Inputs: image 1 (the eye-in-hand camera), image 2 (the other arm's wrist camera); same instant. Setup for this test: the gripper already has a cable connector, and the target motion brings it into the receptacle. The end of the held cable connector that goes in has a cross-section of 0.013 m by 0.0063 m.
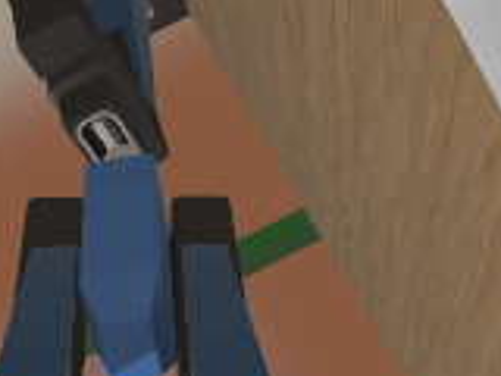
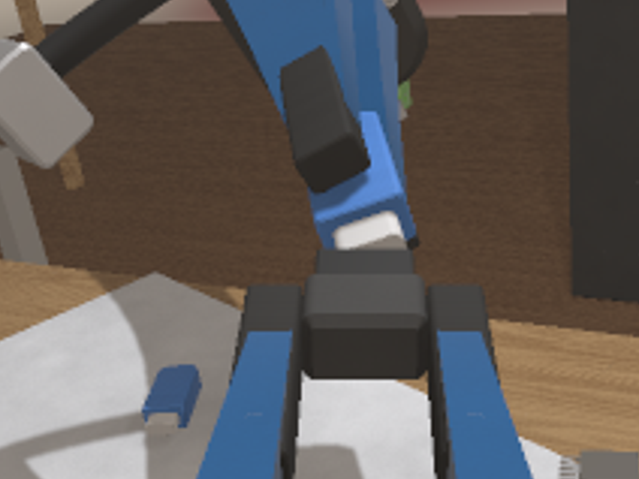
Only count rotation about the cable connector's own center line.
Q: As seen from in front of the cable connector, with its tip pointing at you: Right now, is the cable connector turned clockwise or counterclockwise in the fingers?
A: clockwise
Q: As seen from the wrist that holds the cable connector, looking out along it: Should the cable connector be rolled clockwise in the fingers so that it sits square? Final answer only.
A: yes
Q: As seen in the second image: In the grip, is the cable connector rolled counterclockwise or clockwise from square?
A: clockwise
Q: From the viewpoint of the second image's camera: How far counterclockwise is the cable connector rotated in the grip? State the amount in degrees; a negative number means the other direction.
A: -10
